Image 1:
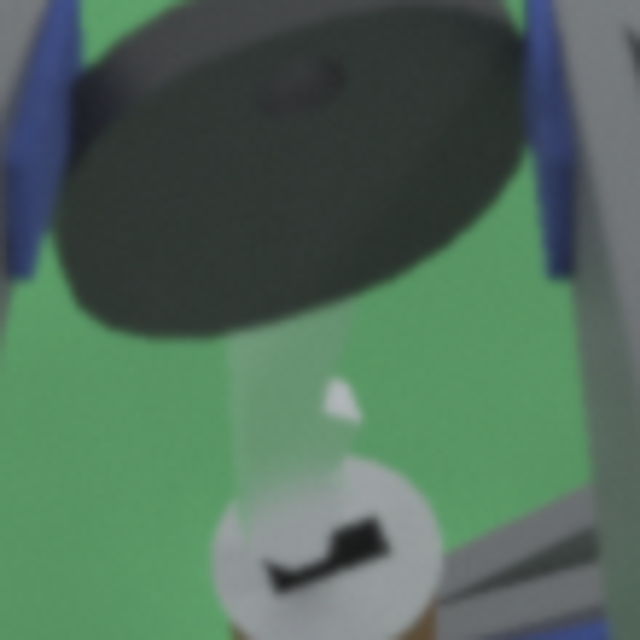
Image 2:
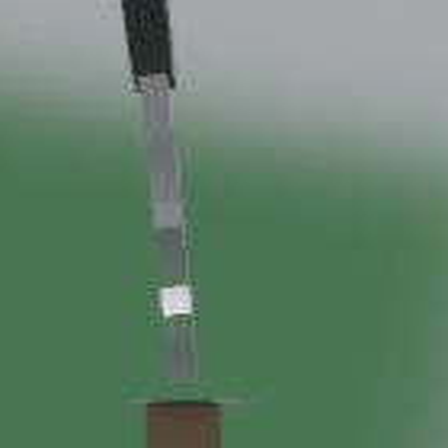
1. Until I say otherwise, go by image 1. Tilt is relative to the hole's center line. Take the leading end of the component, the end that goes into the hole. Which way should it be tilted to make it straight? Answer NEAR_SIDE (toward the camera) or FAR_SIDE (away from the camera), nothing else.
NEAR_SIDE
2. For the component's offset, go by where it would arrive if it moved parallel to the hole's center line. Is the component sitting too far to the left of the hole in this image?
Yes
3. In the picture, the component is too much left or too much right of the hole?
Too much left
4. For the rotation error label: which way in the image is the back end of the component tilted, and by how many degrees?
Right, 2°
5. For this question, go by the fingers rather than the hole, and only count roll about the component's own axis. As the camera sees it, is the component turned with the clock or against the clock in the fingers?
against
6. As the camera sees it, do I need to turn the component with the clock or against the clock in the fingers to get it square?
with
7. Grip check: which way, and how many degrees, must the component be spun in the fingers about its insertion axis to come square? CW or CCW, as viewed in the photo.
CW 20°
